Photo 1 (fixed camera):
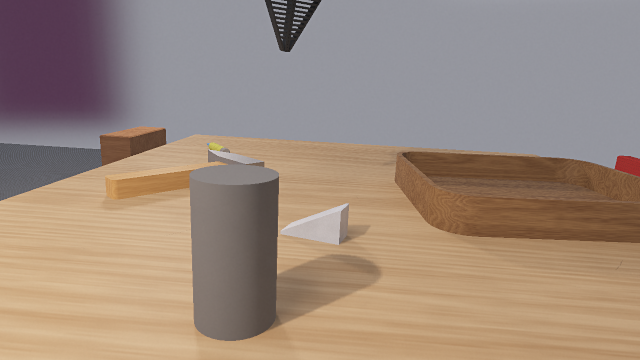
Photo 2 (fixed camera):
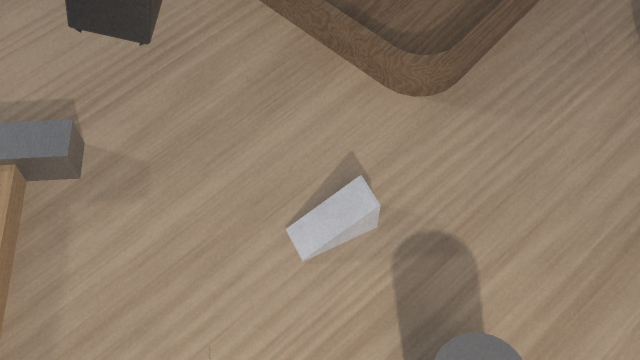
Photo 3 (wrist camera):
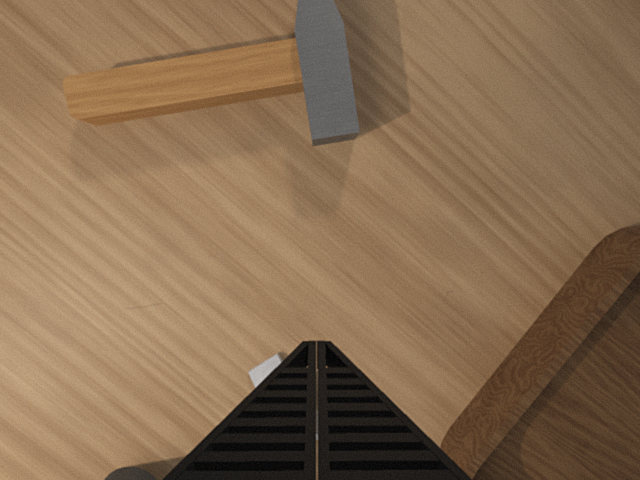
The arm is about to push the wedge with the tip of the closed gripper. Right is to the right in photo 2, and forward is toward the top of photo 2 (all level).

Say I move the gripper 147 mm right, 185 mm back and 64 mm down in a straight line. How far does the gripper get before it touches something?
All the way
